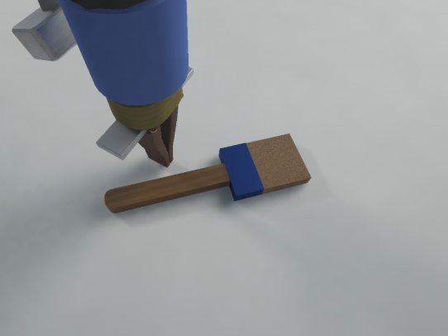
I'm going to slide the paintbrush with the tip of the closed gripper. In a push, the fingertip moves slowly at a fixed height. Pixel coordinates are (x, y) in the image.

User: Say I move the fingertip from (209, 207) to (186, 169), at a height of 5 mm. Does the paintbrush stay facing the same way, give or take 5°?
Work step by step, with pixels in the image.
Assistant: In the image, it goes mostly up.
The center of mass is at (226, 174).
The push's line passes left of the center of mass.
Pushing up, left of the center of mass, turns it clockwise.
Answer: No.
